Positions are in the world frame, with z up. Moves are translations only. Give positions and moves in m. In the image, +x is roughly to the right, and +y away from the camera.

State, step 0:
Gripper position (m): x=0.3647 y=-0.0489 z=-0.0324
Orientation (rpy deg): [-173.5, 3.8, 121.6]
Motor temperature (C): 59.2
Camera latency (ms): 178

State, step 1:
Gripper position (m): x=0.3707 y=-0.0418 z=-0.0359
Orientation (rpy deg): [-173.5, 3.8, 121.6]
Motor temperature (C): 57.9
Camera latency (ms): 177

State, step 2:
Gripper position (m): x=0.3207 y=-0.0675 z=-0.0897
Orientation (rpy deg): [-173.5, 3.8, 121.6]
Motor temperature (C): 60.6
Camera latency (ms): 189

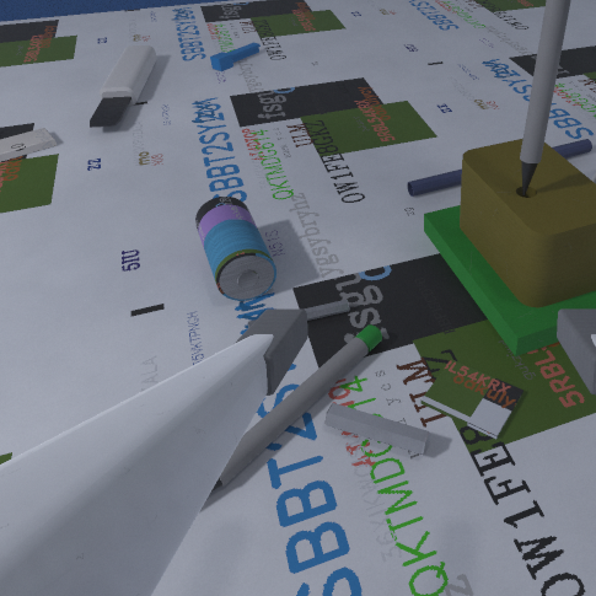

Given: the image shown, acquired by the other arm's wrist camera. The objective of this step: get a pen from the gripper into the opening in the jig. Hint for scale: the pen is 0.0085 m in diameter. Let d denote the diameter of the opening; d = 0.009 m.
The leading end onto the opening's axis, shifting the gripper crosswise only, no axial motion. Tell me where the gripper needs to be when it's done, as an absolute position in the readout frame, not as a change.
x=0.3219 y=-0.0647 z=-0.0897
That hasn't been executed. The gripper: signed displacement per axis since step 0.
x=-0.0440 y=-0.0186 z=-0.0573
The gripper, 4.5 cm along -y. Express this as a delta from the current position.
x=0.0000 y=-0.0450 z=0.0000
